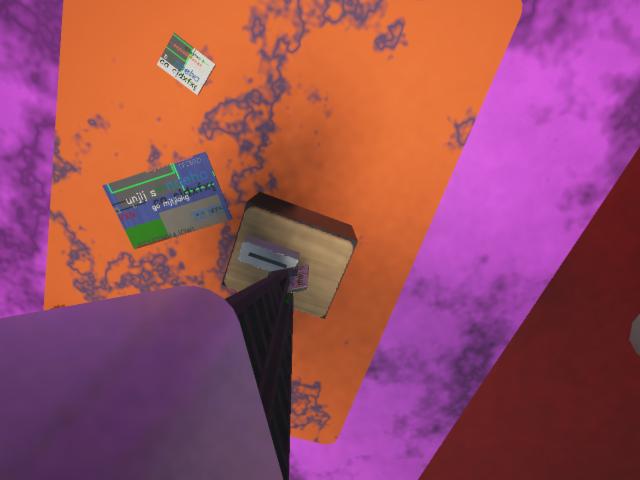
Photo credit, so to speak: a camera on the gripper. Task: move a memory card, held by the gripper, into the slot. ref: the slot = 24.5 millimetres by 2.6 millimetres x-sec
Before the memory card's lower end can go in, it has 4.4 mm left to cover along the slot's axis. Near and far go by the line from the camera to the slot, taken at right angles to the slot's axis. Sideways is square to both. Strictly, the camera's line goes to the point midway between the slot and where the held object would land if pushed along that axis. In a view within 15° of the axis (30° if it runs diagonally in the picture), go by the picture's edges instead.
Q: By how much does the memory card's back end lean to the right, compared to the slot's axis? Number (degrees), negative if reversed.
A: 1

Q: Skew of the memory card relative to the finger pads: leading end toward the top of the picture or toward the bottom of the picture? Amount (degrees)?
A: Unclear from this view: somewhere between 18° up and 10° down. A closer look or another angle would help.

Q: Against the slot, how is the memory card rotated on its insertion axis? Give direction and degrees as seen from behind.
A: Anticlockwise 31°

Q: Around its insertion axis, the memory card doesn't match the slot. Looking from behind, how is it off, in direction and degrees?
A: Counter-clockwise by 31°

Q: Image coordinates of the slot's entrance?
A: (267, 260)

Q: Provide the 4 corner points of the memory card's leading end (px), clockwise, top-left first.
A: (269, 271), (308, 264), (308, 267), (270, 274)

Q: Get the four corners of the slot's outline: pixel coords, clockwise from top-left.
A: (249, 251), (287, 264), (285, 268), (248, 255)

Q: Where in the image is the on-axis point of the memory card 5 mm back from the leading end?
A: (288, 272)

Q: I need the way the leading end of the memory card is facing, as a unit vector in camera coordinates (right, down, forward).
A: [-0.01, -0.27, 0.96]

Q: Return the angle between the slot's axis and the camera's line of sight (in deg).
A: 23

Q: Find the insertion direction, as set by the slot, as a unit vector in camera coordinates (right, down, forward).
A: [0.00, -0.29, 0.96]

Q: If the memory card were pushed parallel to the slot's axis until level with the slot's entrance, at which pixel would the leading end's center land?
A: (289, 266)
